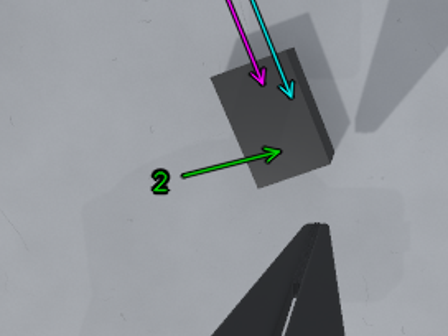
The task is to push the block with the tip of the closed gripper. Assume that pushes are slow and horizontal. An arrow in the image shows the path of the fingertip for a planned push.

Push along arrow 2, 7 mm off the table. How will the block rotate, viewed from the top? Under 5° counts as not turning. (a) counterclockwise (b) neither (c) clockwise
a

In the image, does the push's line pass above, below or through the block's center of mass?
Below it

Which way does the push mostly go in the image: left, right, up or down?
right

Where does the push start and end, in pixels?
From (183, 175) to (278, 151)
